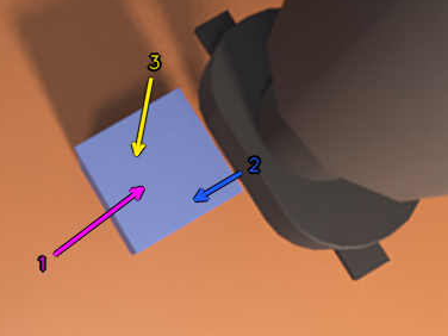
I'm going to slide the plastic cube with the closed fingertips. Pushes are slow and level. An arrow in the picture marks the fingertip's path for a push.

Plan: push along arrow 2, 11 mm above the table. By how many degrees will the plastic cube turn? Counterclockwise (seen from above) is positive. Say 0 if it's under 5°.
-14

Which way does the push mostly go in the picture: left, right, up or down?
left

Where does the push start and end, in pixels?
From [239, 173] to [196, 199]
